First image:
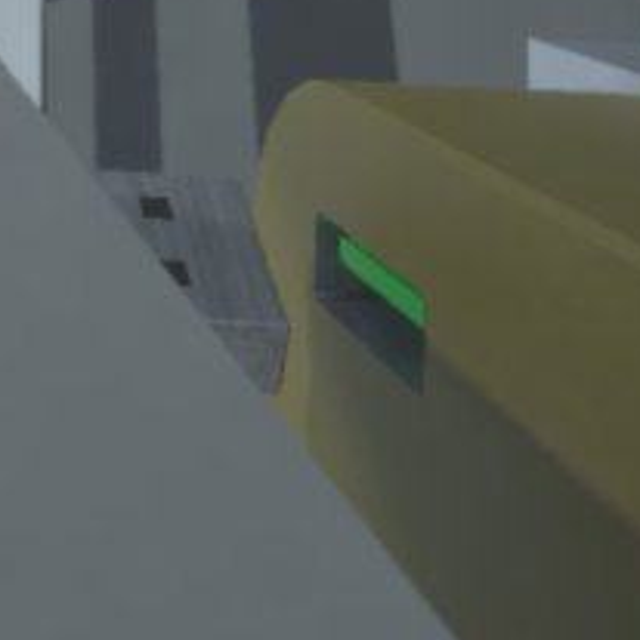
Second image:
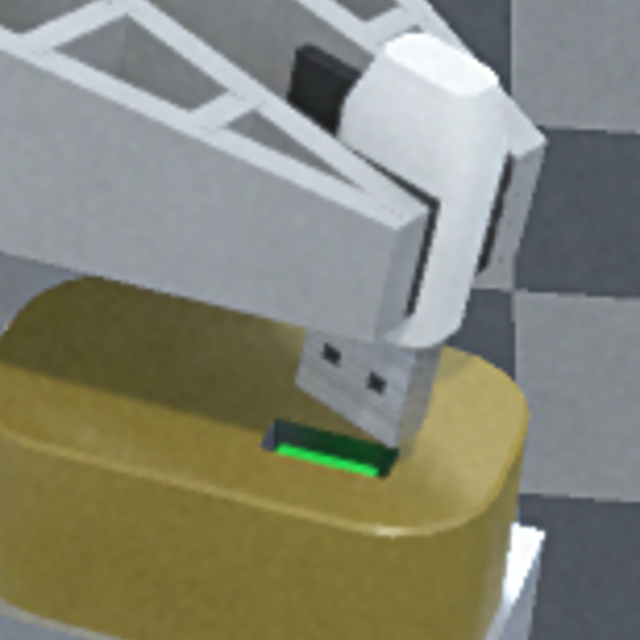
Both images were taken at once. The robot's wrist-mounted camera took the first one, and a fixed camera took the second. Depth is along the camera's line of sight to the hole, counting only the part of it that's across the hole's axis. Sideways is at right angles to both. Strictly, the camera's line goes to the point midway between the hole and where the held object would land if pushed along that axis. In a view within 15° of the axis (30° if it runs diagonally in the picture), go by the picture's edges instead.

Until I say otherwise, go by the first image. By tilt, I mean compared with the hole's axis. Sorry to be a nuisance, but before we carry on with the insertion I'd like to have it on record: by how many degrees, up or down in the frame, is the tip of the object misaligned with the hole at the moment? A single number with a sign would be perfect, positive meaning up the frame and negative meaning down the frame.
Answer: -2°

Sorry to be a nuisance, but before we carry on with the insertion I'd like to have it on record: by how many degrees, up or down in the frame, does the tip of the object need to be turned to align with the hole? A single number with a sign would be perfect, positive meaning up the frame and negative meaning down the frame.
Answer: +2°

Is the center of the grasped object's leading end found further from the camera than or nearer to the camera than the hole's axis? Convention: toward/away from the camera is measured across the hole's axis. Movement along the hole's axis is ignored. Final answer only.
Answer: Further

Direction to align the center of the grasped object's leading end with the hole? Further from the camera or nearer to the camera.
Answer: Nearer

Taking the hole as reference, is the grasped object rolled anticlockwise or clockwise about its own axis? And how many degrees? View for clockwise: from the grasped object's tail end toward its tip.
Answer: Clockwise, 21°

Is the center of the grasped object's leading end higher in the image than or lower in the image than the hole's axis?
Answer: Higher

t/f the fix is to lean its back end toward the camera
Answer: true
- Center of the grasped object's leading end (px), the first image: [259, 279]
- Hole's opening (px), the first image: [365, 296]
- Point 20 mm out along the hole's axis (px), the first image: [13, 289]
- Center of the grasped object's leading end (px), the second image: [357, 408]
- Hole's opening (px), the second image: [330, 448]
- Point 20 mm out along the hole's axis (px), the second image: [345, 268]
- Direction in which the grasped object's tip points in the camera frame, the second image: [-0.12, 0.74, 0.67]
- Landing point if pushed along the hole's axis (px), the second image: [353, 453]
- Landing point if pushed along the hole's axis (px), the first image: [346, 281]

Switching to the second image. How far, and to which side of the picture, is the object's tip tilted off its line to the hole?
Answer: 7° to the left

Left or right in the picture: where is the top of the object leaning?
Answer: Right
